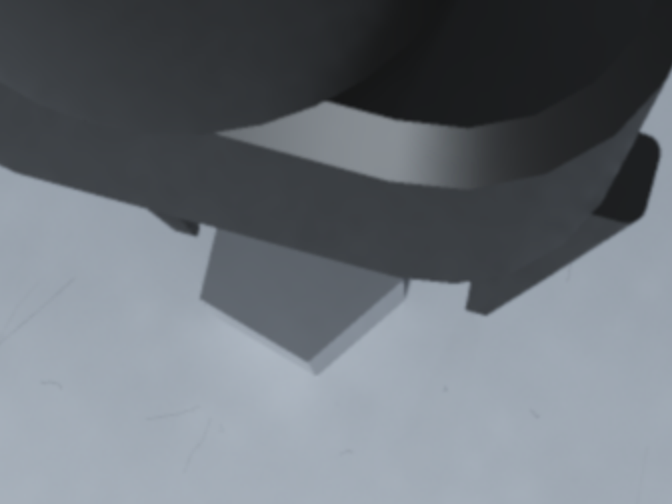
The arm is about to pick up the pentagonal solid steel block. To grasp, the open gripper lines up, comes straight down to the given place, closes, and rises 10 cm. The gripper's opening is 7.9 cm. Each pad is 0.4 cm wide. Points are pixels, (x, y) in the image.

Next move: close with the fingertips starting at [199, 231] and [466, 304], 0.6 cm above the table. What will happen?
It's held firmly, and lifts cleanly.
